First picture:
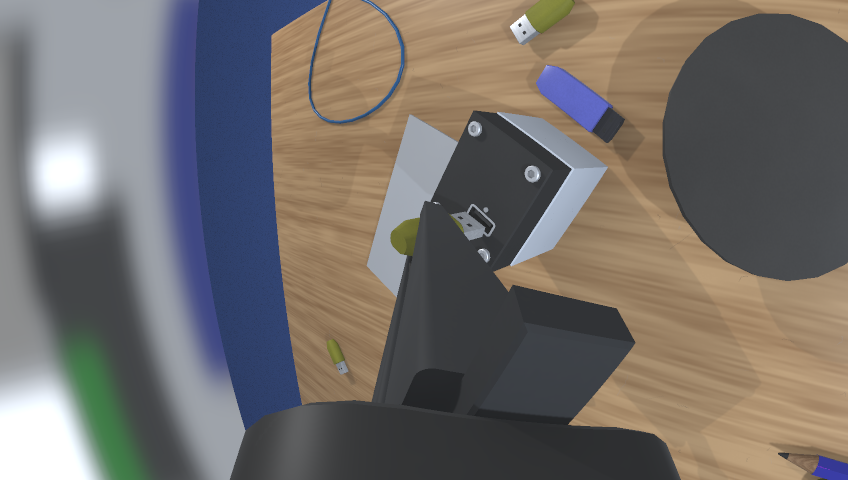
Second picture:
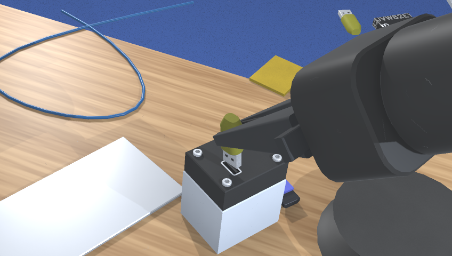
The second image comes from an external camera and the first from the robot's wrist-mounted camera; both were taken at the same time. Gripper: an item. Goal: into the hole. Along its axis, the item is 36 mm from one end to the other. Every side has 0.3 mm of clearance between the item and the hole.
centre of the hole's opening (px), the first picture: (480, 220)
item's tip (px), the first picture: (473, 224)
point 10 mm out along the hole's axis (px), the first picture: (464, 223)
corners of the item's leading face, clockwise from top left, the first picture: (465, 211), (485, 227), (482, 237), (462, 220)
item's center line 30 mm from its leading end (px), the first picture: (412, 238)
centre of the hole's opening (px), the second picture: (231, 167)
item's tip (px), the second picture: (232, 162)
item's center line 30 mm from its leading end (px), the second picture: (231, 125)
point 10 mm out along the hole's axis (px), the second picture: (232, 155)
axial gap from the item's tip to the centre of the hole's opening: 4.9 mm
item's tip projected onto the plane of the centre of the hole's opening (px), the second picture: (231, 168)
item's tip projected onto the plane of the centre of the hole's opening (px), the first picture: (481, 222)

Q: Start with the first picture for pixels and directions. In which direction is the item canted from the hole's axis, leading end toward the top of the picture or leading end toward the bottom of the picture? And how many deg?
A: 0 degrees

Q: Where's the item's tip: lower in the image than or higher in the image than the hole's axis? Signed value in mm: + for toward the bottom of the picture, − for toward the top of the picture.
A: 0.9

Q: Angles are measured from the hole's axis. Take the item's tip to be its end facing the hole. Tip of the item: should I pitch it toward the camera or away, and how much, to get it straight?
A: Away, 6°

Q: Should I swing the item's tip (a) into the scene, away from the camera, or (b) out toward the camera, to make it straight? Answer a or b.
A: a

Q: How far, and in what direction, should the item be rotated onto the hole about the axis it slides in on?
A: 8 degrees clockwise

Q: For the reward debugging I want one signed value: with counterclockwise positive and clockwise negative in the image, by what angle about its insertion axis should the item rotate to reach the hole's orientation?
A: -8°

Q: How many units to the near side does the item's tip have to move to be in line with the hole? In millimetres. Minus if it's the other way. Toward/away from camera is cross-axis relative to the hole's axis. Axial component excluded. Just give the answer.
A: -0.2
